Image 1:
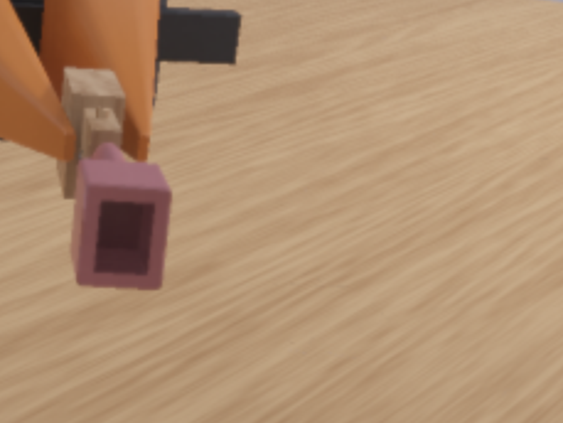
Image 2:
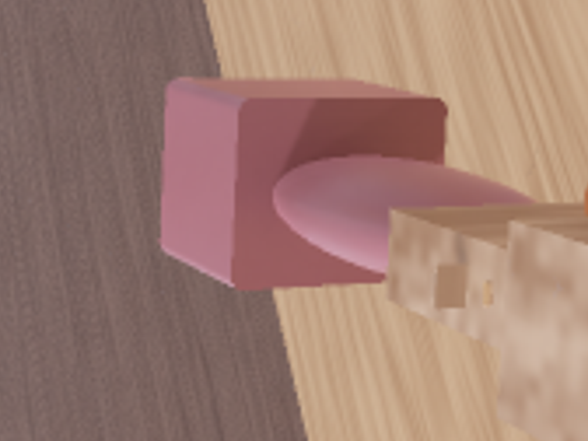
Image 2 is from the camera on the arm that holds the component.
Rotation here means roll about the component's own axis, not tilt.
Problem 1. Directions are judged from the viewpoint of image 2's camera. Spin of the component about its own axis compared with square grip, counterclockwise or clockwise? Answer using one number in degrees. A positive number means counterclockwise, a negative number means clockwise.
0

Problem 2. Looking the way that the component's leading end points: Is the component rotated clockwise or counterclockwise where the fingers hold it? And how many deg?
0 deg
